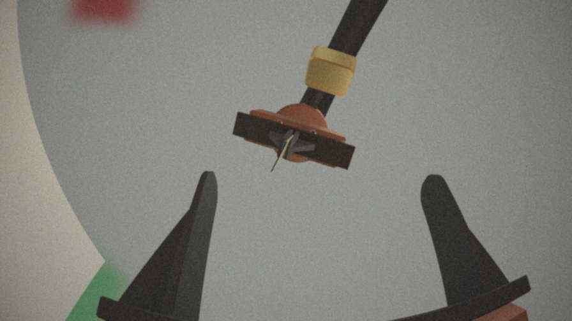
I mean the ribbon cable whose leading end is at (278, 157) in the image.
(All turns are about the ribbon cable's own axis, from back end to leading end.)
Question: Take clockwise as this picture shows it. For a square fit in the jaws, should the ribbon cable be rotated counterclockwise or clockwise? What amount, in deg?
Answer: counterclockwise, 11.5°
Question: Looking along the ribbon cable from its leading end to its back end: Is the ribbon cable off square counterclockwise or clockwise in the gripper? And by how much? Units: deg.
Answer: clockwise, 11.5°
